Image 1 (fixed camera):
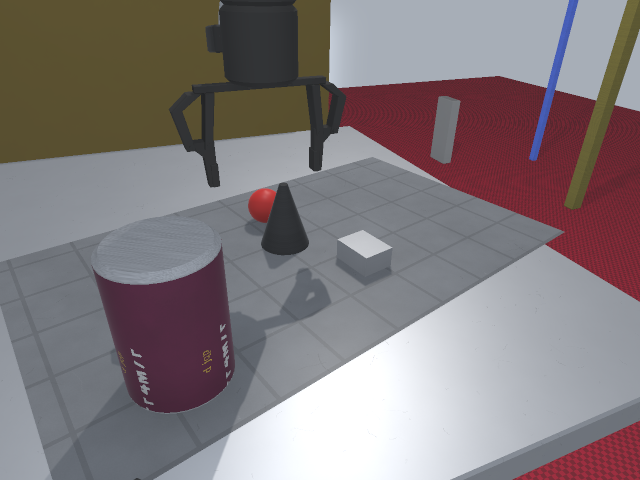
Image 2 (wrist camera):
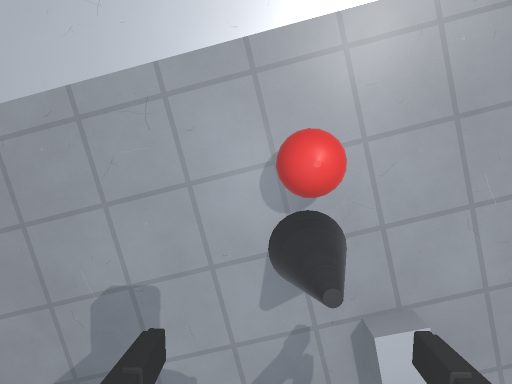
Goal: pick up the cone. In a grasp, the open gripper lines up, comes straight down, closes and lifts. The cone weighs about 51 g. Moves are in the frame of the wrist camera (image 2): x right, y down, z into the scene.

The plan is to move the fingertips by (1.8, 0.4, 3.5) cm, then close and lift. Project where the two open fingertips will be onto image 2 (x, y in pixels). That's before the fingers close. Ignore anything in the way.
(224, 313) and (409, 315)

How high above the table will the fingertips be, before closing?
4.8 cm

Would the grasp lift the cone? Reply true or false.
false
